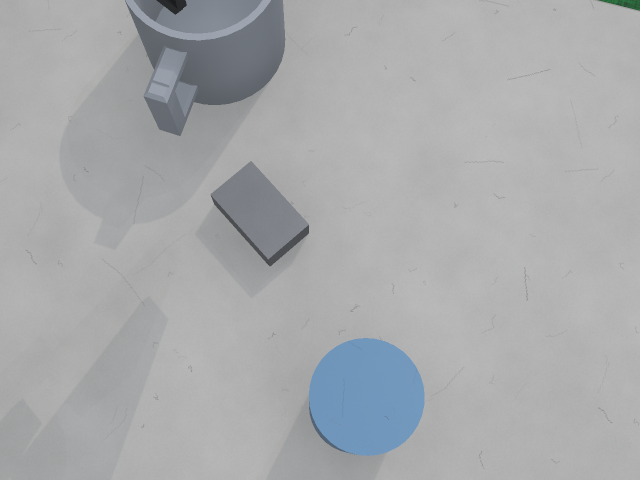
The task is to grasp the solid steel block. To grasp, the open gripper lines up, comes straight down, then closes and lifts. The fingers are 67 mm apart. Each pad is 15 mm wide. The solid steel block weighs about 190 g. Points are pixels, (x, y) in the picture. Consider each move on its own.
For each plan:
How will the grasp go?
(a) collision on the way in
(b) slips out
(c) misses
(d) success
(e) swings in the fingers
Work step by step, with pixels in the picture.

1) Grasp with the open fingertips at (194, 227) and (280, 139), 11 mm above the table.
Way in: clear.
The fingers overlap it by 8 mm from their tips.
Width at the pads: 28 mm
Once gripped, the pads press on it head-on.
Weight: about 190 g
Center of mass: (260, 214), 20 mm horizontally from the middle of where it's gripped
The pads can hold that.
Answer: d

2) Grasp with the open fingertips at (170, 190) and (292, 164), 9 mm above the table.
Way in: clear.
The fingers overlap it by 11 mm from their tips.
They meet a corner or a slope.
That's too steep for friction to hold.
Answer: b

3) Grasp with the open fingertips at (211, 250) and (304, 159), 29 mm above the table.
Way in: clear.
Between the pads: nothing. They close 10 mm short of it.
Answer: c

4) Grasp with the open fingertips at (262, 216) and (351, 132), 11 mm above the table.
Way in: a finger hits the solid steel block at (251, 203).
Answer: a

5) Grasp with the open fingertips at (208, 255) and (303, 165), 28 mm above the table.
Way in: clear.
Between the pads: nothing. They close 9 mm short of it.
Answer: c
